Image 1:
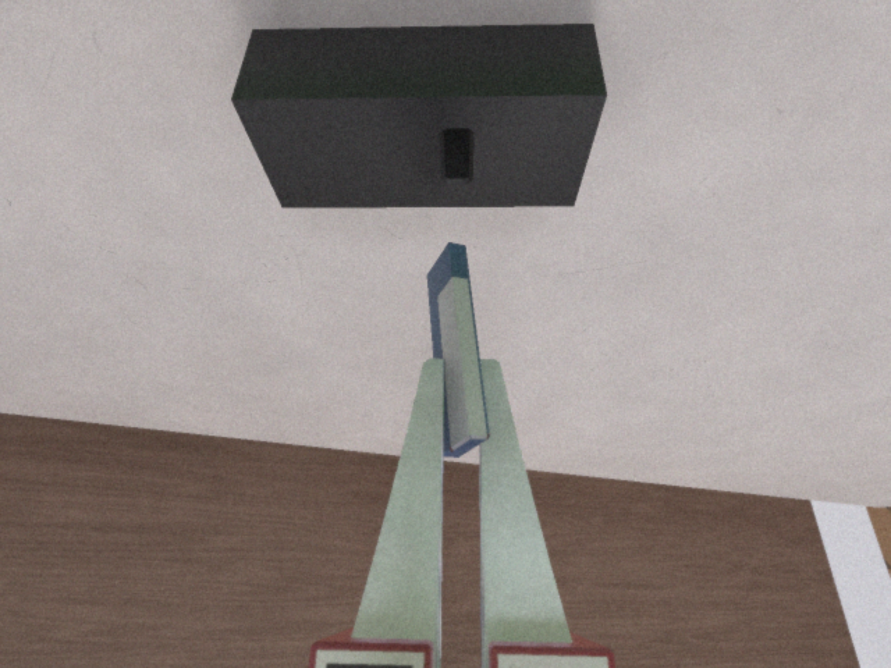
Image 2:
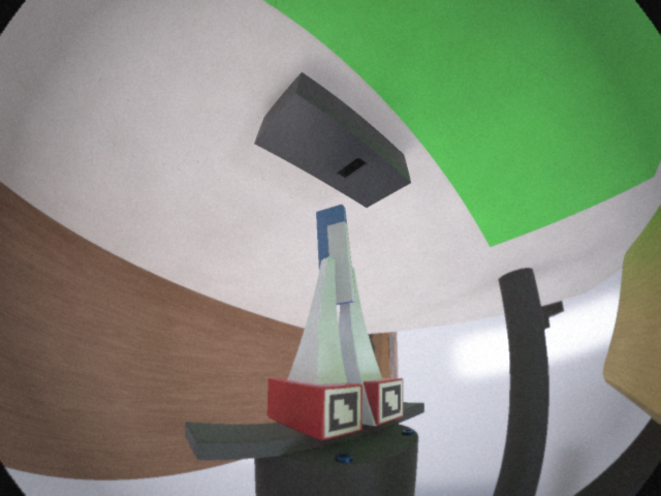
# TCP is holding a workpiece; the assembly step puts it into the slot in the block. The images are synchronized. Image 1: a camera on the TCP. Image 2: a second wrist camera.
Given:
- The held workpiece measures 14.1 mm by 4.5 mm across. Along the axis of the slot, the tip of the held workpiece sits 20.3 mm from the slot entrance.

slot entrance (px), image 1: [456, 158]
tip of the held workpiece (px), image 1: [445, 259]
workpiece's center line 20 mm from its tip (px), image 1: [452, 331]
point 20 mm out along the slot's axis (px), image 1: [456, 224]
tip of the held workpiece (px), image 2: [330, 209]
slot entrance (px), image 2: [351, 169]
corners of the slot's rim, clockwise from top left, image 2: [337, 174], [358, 158], [366, 164], [345, 179]
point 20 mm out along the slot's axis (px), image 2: [352, 199]
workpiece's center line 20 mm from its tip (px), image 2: [333, 246]
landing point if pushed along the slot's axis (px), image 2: [331, 179]
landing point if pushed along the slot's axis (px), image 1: [446, 195]
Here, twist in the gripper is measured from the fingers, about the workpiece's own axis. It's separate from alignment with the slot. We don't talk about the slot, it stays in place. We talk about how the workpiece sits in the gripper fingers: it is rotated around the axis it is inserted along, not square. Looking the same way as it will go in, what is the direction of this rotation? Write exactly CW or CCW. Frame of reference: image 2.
CW
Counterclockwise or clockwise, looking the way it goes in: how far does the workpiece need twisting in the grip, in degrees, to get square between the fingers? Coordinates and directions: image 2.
counterclockwise, 24.8 degrees
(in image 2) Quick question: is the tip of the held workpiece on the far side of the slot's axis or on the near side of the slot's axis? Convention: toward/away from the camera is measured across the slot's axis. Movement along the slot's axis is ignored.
far side
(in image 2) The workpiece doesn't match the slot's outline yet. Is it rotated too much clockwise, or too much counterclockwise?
It's rotated too much clockwise.
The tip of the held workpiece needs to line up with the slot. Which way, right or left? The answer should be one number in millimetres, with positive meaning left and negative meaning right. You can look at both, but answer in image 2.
-10.8
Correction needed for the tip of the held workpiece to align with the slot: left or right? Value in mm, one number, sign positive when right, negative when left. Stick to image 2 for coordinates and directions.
10.8
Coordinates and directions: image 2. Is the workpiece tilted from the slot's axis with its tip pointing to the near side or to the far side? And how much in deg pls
3.3 degrees to the near side
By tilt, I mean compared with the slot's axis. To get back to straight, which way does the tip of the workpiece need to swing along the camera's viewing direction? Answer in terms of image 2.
Away from the camera
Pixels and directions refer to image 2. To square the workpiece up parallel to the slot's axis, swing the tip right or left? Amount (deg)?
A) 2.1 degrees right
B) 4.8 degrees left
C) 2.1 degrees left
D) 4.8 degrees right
D
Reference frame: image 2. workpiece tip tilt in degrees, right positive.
-4.8
